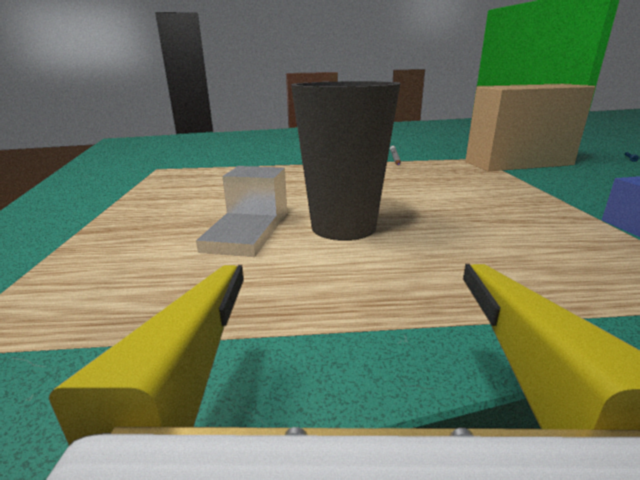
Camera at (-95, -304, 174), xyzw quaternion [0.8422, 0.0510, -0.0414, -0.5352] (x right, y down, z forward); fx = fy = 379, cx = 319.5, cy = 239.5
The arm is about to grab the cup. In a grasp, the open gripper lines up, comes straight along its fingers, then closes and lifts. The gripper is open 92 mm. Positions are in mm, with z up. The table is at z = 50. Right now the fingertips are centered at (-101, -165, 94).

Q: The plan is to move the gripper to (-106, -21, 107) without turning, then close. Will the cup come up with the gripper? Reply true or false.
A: true
